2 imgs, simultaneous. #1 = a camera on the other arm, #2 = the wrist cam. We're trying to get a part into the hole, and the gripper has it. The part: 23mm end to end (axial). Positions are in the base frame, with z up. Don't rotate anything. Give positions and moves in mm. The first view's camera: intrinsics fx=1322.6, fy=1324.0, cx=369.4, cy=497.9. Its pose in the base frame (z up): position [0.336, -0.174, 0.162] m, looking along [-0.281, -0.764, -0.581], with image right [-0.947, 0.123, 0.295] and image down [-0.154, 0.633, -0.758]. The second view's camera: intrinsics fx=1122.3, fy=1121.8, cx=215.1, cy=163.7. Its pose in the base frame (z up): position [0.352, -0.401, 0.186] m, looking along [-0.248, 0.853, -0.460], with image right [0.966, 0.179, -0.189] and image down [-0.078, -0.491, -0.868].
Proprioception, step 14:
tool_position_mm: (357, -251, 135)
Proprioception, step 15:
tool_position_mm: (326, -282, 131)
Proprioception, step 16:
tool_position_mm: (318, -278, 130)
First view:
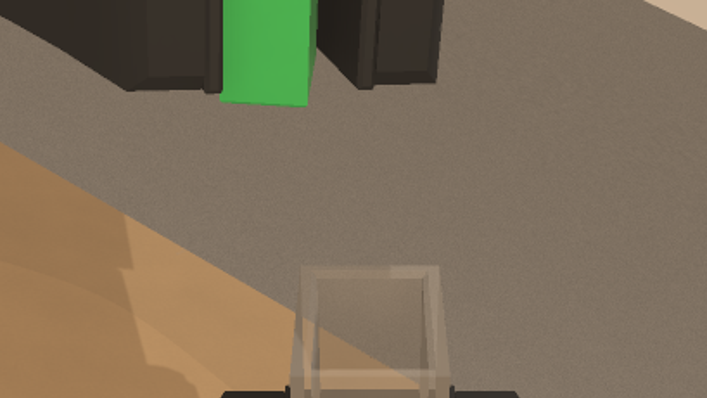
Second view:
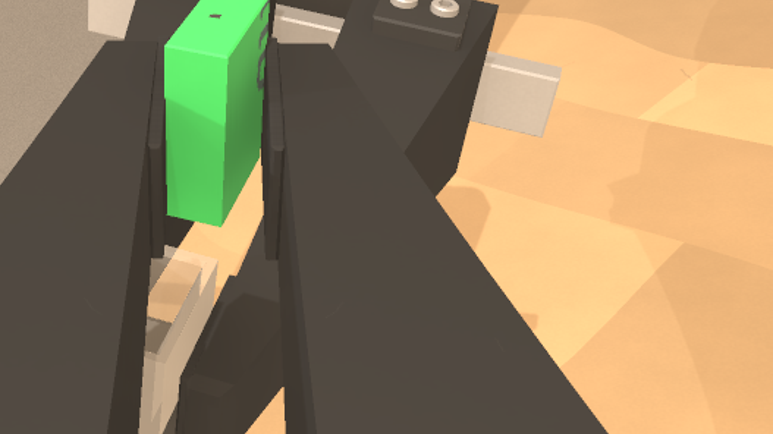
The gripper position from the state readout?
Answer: (318, -278, 130)

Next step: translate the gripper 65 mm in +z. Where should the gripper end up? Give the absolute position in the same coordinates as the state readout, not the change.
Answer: (318, -278, 195)

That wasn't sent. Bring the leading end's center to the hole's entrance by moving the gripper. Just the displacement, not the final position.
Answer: (-14, 4, -19)
